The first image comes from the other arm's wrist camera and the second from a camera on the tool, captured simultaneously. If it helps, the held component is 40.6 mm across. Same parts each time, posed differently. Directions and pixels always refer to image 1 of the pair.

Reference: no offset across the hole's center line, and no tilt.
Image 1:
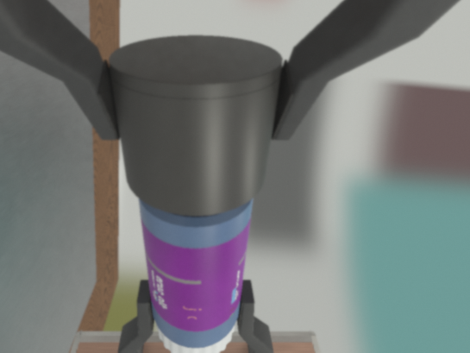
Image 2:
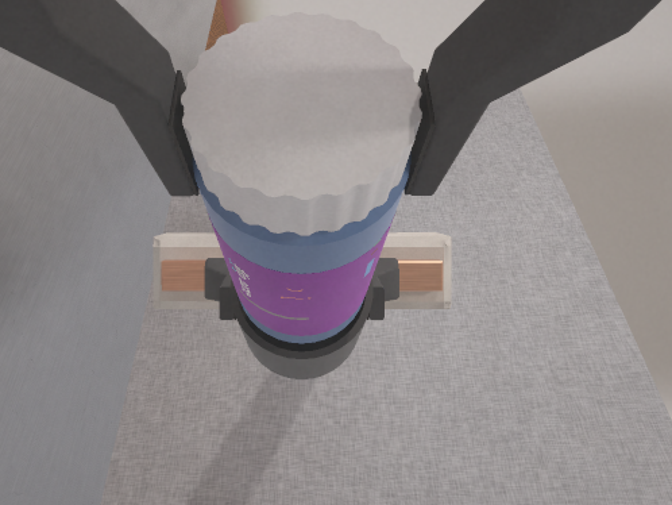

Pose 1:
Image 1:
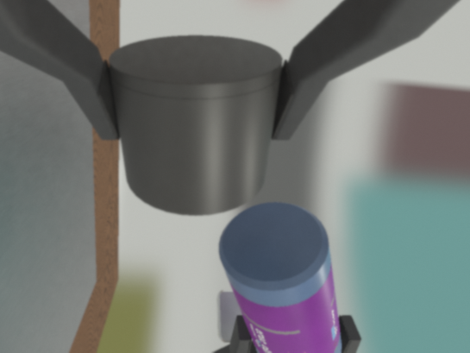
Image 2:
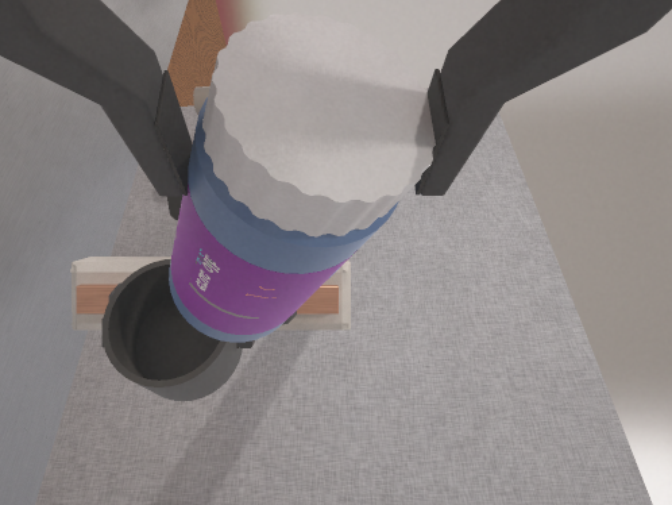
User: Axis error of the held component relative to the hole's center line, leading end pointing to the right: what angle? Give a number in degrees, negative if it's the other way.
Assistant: -17.0
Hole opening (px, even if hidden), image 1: [195, 166]

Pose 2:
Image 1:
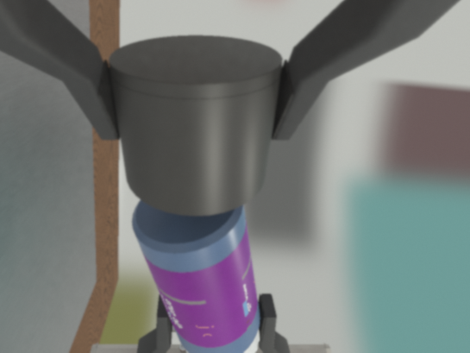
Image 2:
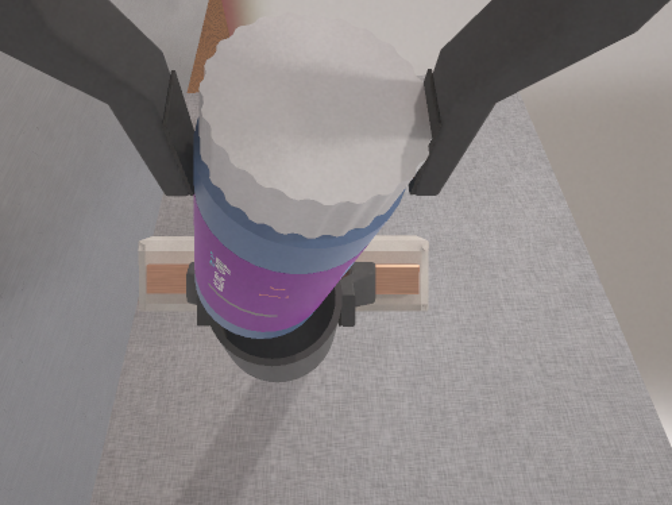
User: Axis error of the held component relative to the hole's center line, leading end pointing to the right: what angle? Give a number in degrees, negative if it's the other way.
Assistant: -10.9
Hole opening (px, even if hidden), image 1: [195, 166]

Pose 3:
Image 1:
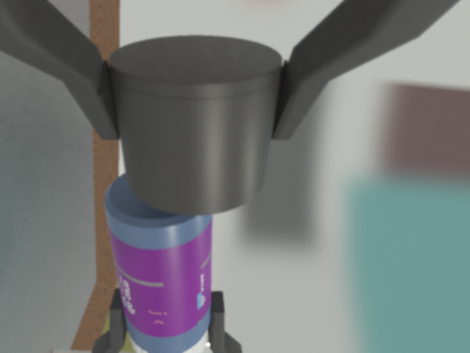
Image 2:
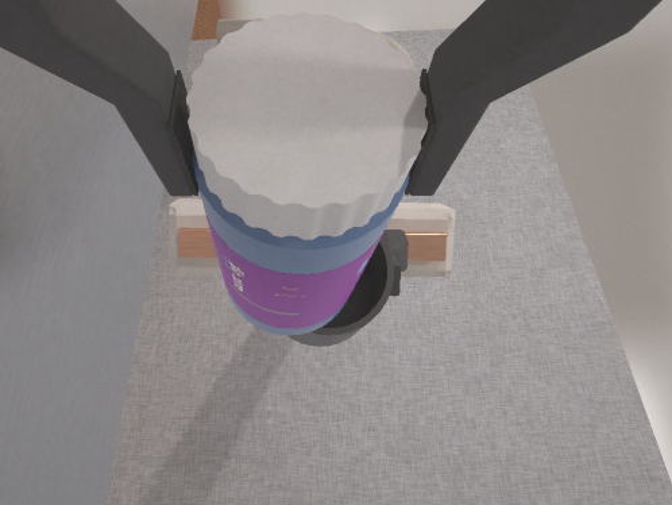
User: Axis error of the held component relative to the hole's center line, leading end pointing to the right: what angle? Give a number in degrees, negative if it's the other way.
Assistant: -0.4
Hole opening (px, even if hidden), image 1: [195, 166]

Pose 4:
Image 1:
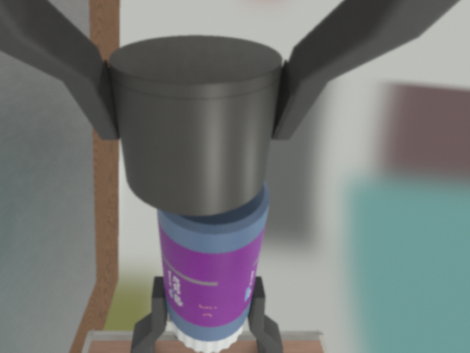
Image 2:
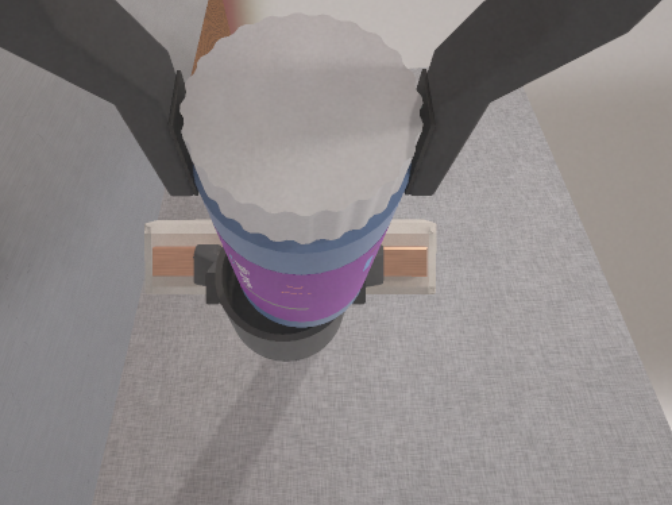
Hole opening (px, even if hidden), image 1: [195, 166]
